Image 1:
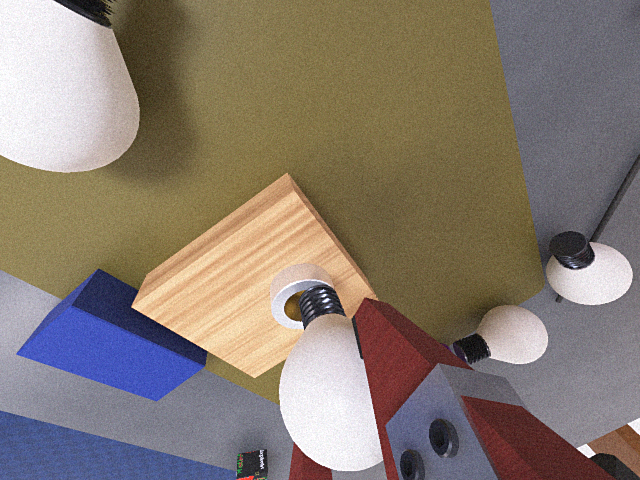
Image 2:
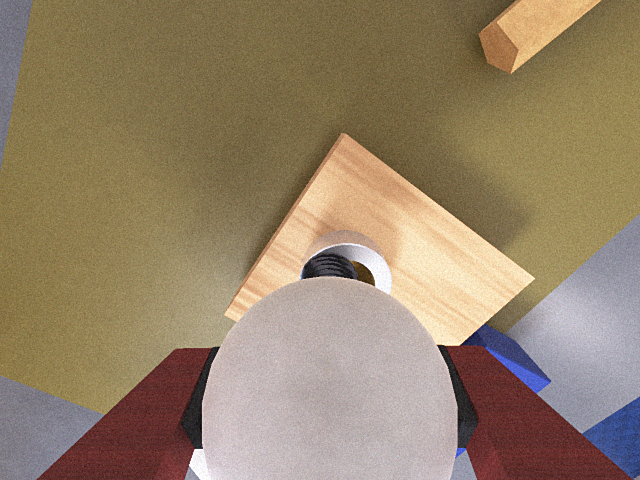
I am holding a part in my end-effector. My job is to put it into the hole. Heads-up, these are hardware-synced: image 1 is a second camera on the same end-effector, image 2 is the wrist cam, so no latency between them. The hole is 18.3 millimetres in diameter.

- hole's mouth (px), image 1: (305, 306)
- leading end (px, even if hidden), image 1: (318, 299)
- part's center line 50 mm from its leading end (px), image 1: (355, 424)
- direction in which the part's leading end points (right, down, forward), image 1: [-0.22, -0.52, 0.83]
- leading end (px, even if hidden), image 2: (328, 276)
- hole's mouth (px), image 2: (345, 286)
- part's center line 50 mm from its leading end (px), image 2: (328, 464)
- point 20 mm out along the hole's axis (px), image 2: (350, 331)
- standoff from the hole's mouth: 0 mm
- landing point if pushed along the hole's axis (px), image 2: (328, 276)
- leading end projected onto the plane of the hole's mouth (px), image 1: (318, 298)

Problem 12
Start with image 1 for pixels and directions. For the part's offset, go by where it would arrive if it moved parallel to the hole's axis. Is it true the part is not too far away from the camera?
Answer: Yes

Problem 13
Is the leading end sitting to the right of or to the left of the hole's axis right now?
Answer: right

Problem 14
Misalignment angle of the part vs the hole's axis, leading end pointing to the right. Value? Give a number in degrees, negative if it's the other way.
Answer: 0

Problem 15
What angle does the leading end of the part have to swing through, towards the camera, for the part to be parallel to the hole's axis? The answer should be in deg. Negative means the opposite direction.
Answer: +1

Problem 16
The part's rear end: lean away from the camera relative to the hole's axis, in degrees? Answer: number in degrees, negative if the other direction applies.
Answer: -1
